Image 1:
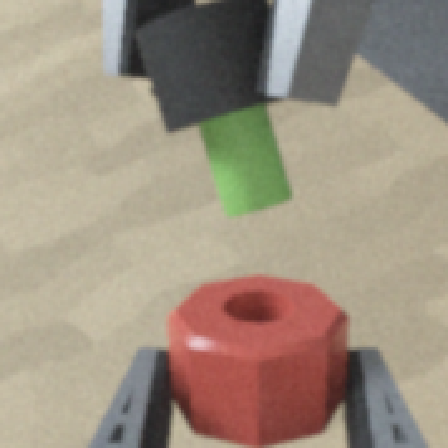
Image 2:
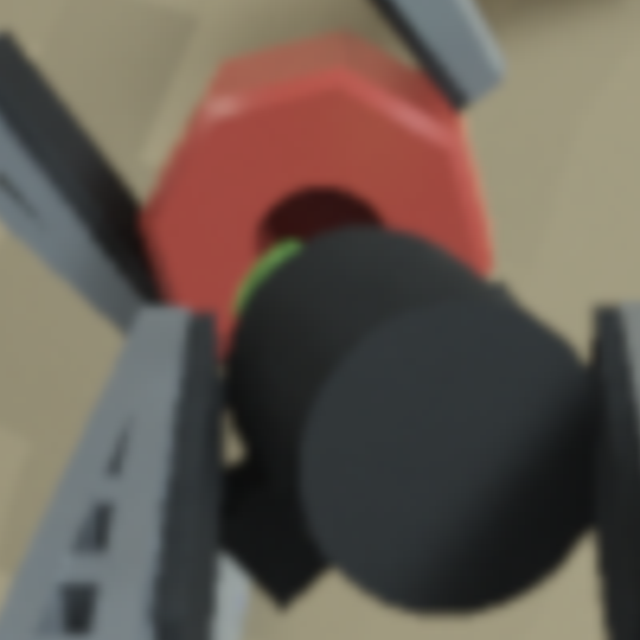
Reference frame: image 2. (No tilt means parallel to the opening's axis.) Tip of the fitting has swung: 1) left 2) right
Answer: 1

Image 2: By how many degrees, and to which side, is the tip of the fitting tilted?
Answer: 21° to the left

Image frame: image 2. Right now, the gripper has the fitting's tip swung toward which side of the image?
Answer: Left

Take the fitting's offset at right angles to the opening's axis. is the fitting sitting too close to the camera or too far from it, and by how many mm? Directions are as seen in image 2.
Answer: too close to the camera, 1 mm

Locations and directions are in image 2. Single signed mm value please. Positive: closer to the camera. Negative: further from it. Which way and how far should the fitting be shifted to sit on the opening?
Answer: -1

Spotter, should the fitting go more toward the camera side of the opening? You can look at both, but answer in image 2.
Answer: No

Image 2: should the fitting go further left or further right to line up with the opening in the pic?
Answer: further right

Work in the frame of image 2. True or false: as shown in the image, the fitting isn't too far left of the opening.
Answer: False

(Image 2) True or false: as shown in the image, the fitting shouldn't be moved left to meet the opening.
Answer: True
